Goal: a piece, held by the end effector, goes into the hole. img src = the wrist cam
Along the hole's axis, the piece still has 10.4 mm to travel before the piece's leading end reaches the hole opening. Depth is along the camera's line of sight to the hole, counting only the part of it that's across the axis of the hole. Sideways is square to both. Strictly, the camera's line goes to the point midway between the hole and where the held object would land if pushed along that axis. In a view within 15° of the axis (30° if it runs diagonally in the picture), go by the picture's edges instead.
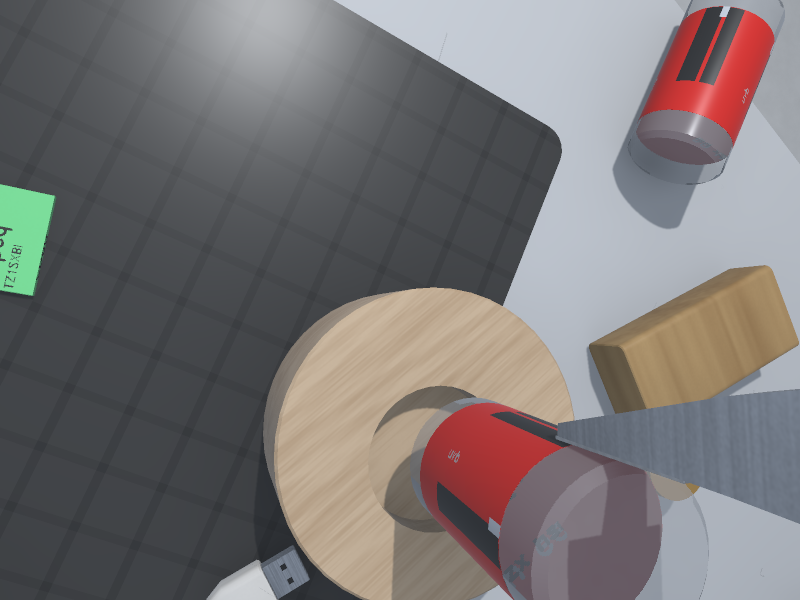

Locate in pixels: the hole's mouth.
(438, 458)
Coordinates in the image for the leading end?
(468, 460)
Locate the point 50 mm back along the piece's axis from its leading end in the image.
(562, 521)
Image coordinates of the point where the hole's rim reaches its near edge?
(378, 423)
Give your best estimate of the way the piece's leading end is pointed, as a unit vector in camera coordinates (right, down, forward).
[-0.28, -0.01, 0.96]
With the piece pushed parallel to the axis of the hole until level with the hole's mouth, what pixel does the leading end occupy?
(455, 452)
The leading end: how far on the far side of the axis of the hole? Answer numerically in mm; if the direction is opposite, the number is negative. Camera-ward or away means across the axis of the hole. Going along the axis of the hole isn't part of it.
3.8
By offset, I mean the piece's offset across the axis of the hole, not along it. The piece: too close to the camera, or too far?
Too far
